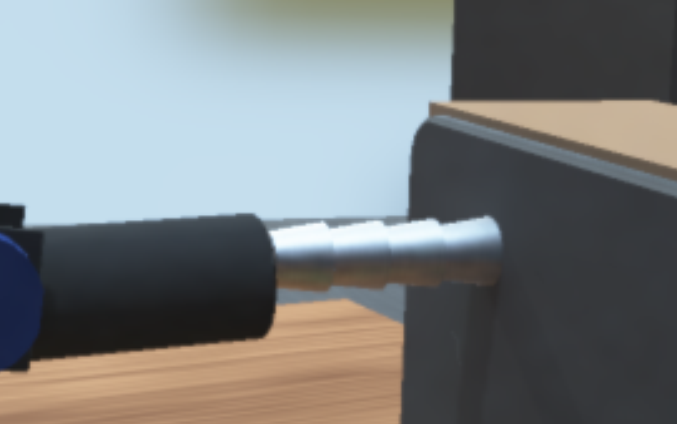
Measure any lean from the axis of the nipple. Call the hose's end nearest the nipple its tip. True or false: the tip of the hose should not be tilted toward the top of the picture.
True

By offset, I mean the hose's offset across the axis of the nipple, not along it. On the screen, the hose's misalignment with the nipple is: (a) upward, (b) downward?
(b) downward

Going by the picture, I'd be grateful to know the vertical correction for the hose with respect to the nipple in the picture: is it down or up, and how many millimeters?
Up, 1.5 mm

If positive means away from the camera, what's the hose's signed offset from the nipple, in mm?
-2.2 mm
